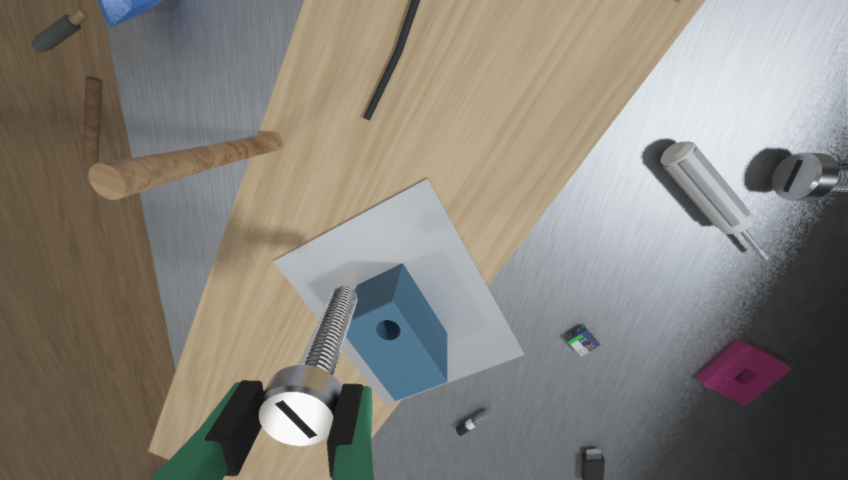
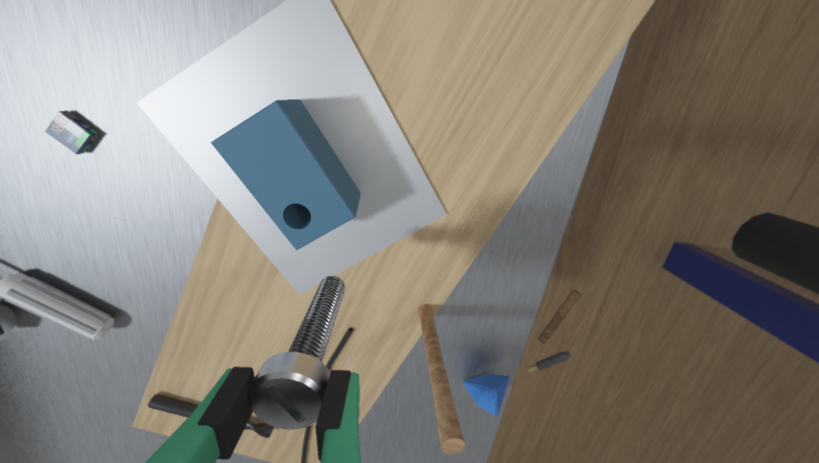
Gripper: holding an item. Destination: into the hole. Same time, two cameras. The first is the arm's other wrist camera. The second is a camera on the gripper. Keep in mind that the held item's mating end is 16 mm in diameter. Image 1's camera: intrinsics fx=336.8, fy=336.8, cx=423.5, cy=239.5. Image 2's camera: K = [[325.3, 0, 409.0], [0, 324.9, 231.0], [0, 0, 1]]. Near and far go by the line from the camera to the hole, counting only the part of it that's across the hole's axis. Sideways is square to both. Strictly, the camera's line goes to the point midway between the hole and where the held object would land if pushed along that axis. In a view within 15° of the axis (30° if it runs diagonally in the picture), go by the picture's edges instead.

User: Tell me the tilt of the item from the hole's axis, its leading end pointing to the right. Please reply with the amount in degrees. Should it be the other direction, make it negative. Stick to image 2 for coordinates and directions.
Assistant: 3.7

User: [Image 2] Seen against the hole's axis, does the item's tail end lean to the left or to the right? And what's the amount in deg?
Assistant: left, 3.7 deg

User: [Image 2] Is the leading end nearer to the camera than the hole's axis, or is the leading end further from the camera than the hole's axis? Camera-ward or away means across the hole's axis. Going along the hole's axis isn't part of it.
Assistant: further

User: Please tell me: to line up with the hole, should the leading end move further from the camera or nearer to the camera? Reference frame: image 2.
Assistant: nearer

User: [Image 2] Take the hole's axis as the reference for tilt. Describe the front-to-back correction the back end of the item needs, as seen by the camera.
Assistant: Leaning toward the camera

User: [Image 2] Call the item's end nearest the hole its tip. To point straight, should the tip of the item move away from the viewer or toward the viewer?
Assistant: away
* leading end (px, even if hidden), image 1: (344, 296)
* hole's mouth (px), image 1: (388, 330)
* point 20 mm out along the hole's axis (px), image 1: (383, 350)
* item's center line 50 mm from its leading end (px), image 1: (321, 355)
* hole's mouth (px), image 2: (297, 216)
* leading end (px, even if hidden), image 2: (332, 286)
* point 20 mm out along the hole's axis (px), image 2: (288, 228)
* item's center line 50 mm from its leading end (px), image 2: (310, 343)
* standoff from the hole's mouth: 20 mm
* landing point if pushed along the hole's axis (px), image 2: (337, 270)
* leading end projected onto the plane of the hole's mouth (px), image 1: (353, 279)

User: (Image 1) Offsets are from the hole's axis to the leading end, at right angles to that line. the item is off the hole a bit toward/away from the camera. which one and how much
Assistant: toward, 29 mm

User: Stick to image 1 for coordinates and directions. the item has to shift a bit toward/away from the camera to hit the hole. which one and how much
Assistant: away, 29 mm
